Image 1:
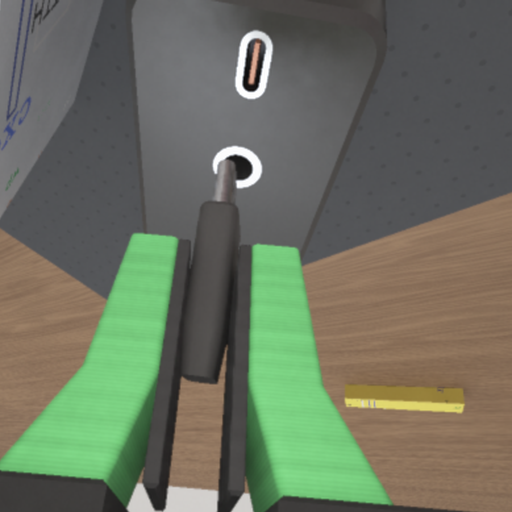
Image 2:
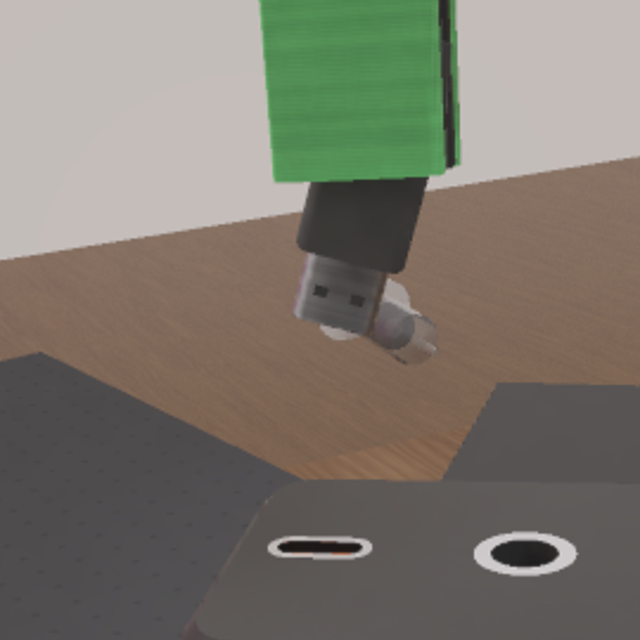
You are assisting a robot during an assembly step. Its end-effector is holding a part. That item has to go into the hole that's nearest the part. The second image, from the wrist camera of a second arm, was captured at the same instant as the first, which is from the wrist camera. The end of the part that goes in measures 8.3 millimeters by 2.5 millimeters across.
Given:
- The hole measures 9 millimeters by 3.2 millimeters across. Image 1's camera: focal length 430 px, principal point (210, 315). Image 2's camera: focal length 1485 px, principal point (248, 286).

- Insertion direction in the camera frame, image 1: [0.20, -0.83, 0.52]
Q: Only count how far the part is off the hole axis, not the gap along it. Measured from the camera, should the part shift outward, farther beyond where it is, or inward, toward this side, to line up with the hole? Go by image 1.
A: Inward
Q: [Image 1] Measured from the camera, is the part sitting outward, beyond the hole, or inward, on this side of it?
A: Outward
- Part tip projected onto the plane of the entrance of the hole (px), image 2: (348, 547)
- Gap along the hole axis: 23.9 mm
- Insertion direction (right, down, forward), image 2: [0.09, 0.97, 0.24]
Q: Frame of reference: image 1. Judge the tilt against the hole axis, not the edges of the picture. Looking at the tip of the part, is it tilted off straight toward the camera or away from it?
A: Toward
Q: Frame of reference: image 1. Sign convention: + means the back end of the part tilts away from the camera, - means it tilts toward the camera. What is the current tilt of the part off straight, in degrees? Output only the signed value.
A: +17.0
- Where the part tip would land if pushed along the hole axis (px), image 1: (252, 84)
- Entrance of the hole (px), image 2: (319, 547)
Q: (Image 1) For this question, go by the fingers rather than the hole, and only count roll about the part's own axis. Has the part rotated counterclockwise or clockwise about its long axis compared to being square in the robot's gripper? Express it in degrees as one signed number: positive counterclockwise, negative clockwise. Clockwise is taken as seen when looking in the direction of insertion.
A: 6.8
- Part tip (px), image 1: (227, 175)
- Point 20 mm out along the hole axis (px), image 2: (305, 363)
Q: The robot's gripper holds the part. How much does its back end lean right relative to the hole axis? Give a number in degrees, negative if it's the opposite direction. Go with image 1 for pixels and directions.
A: 6.3
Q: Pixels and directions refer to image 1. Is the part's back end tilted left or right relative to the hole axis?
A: Right
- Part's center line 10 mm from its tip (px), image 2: (356, 228)
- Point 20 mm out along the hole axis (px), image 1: (233, 140)
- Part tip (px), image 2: (331, 324)
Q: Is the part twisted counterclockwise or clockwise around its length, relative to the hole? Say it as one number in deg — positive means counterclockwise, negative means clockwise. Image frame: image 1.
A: 6.8
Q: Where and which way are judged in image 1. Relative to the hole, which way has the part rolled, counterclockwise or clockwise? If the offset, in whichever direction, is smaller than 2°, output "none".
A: Counterclockwise
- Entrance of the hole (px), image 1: (253, 66)
